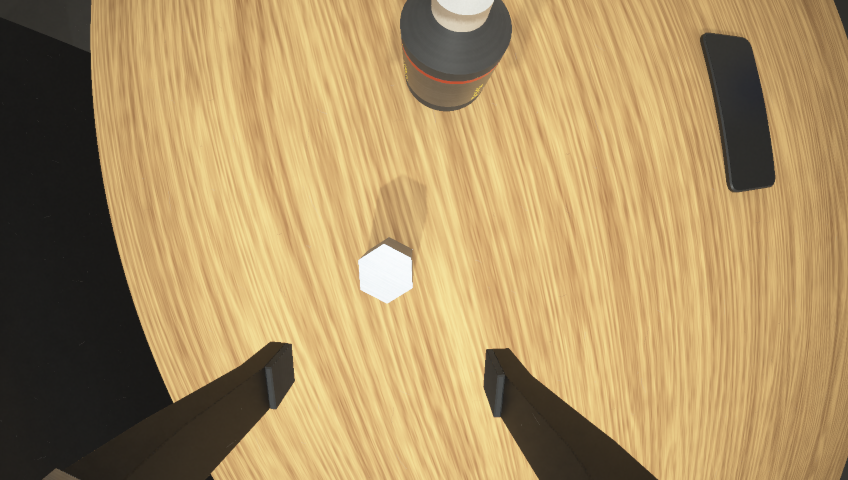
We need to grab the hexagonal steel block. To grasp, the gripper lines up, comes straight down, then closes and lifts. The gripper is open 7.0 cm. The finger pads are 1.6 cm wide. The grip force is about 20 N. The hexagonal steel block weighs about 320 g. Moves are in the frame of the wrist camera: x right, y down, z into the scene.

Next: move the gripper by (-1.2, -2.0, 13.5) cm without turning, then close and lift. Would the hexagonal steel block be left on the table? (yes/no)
no

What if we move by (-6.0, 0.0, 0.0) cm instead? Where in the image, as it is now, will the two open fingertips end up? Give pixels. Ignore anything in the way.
(164, 348) and (320, 366)

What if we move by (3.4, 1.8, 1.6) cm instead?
(390, 394) and (556, 390)

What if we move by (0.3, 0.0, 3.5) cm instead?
(323, 340) and (479, 343)

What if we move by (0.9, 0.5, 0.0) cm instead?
(318, 376) and (508, 379)

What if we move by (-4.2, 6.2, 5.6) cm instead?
(263, 431) and (386, 442)

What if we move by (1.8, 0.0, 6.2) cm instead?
(365, 328) and (501, 329)

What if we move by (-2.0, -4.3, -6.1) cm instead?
(131, 247) and (434, 255)

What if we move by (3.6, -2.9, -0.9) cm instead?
(387, 288) and (591, 289)
